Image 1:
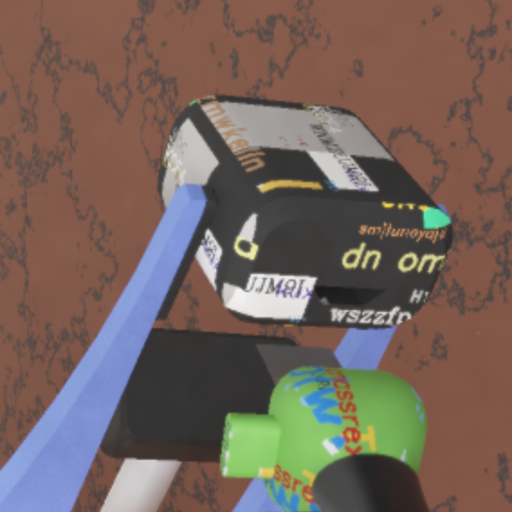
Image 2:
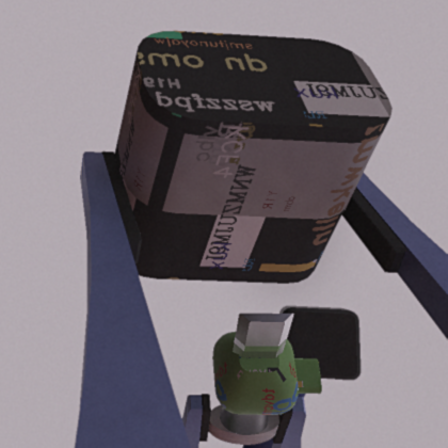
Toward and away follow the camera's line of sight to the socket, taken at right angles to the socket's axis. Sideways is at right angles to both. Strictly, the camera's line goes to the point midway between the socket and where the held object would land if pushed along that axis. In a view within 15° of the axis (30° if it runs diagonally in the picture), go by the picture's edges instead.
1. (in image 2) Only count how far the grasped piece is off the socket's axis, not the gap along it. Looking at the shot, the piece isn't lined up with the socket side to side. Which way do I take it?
Left
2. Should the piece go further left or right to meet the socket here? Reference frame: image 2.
left
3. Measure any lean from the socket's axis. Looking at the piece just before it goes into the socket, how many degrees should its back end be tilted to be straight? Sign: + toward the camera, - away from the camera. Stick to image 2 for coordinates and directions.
+17.3°
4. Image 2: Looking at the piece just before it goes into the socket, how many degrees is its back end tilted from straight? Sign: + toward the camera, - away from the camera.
-17.3°
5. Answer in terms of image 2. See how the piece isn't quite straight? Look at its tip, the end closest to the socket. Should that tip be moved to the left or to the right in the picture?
Right
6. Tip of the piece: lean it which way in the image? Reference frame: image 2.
Right
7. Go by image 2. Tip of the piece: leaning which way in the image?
Left
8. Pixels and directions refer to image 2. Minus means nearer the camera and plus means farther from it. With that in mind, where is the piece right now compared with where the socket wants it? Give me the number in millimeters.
+11.3 mm
